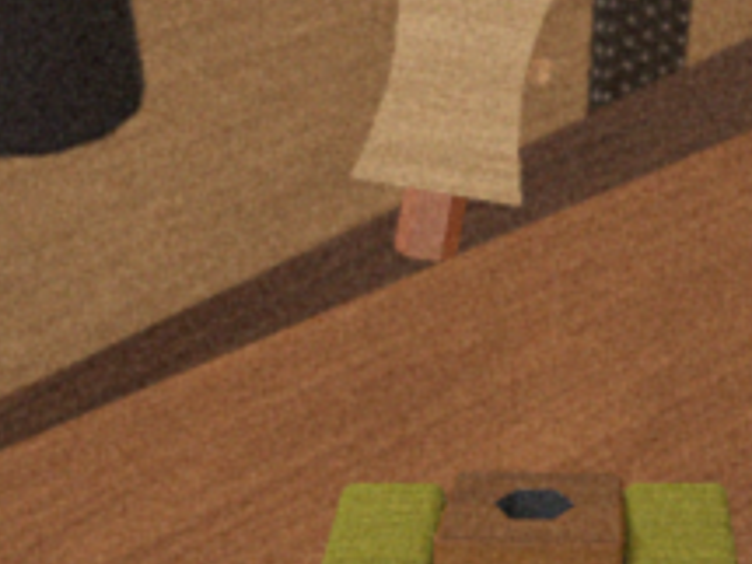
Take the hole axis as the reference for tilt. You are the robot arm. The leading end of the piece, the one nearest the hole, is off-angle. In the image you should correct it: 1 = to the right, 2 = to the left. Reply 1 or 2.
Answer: 1

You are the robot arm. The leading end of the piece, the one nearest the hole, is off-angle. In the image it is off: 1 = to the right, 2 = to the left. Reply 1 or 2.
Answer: 2

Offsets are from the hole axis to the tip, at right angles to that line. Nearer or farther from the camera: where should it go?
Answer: nearer

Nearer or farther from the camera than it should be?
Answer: farther

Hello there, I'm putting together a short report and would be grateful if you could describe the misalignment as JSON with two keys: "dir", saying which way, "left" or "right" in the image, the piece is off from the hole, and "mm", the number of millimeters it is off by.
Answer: {"dir": "left", "mm": 11.6}

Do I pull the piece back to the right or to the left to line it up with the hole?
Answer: right
